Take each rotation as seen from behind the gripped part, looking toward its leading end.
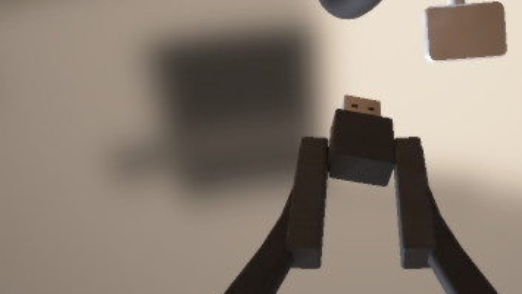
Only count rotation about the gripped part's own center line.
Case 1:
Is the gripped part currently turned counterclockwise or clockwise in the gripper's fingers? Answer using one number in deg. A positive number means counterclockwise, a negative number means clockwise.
-12.9

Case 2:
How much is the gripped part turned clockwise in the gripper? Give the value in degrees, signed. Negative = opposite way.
12.9
